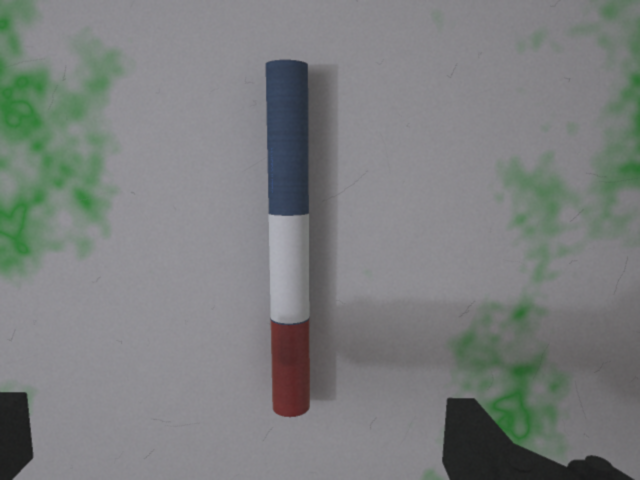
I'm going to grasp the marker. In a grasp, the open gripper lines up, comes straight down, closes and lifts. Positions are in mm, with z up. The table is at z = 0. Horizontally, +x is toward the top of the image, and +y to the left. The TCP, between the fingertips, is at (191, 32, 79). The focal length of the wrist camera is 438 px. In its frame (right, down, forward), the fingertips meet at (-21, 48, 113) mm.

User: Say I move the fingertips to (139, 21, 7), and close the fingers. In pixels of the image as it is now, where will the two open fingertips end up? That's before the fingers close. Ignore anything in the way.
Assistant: (174, 436) and (415, 439)

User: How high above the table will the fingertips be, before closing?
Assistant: 7 mm

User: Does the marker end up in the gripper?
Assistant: No.
